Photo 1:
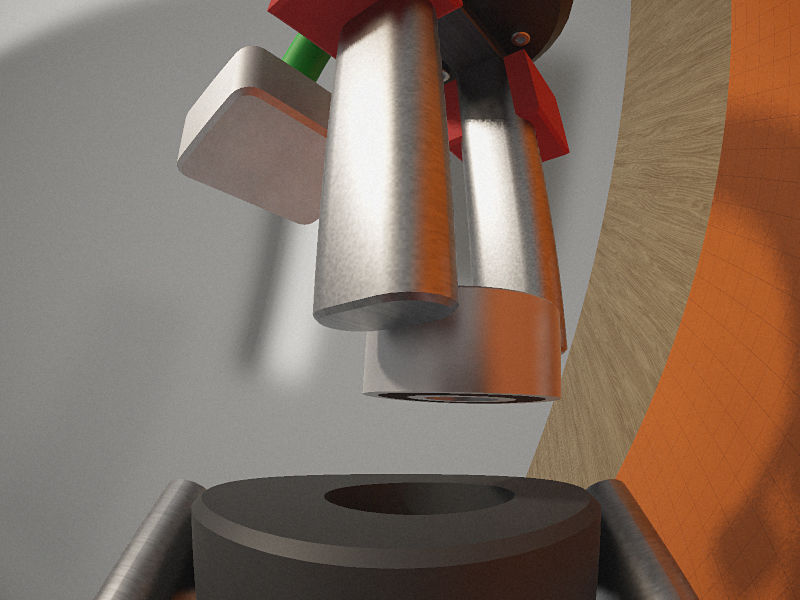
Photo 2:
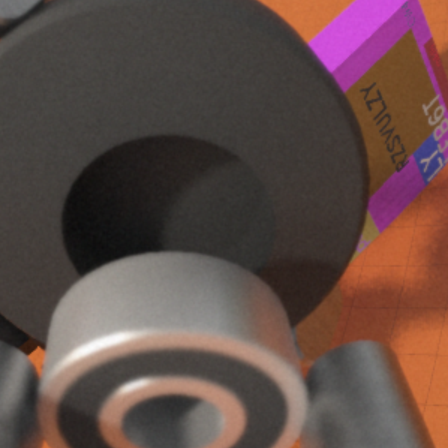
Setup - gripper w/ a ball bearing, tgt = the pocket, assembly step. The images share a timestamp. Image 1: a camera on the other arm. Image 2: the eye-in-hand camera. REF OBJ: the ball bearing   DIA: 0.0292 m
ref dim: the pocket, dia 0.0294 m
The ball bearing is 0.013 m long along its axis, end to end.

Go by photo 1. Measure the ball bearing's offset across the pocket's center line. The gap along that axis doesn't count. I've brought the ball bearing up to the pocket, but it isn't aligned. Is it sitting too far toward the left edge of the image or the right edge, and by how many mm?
The right edge, 6.4 mm
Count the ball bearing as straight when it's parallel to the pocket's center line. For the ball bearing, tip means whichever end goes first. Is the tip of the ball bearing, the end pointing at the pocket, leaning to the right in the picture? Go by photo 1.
No
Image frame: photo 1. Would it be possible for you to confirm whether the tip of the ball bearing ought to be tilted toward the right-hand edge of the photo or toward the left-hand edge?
It ought to be tilted toward the right-hand edge.
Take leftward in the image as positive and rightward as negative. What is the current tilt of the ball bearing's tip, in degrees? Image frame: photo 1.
3°
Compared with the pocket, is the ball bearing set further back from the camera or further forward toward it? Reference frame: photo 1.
Further forward
